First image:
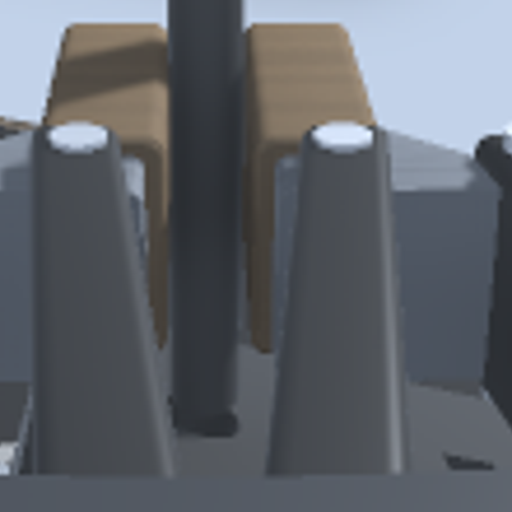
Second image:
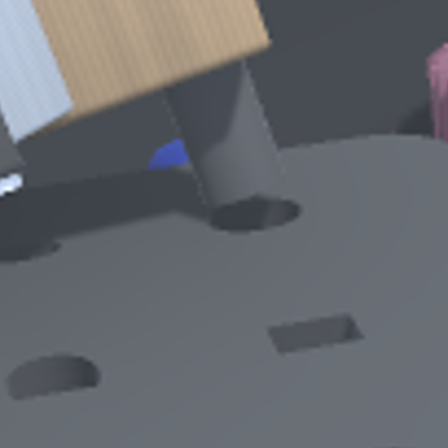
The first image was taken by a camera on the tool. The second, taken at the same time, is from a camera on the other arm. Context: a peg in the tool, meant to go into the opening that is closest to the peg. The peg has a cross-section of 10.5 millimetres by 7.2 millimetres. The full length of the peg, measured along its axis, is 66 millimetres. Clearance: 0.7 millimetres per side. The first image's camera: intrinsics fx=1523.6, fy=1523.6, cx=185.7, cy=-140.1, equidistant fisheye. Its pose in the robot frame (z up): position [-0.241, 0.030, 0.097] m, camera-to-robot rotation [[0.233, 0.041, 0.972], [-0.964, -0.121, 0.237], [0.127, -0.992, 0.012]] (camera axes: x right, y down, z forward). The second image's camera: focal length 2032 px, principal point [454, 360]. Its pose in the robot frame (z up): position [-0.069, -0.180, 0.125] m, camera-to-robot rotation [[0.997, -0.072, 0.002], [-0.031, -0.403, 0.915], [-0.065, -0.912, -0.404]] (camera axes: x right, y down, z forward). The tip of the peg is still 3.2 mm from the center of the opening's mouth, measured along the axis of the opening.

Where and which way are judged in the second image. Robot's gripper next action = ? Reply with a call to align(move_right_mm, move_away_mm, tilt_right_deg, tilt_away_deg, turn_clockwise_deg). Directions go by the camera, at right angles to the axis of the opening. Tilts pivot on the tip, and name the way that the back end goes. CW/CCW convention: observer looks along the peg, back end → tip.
align(0.7, -0.3, 15, -13, 0)
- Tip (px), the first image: [204, 389]
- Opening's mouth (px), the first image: [200, 415]
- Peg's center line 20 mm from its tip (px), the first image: [205, 216]
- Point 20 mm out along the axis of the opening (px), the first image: [252, 238]
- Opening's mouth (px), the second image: [254, 214]
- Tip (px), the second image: [246, 190]
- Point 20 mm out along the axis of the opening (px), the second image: [241, 65]
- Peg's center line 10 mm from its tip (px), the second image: [217, 115]
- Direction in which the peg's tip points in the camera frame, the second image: [0.31, 0.89, 0.33]
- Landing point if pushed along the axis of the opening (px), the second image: [248, 214]
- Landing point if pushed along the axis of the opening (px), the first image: [196, 416]
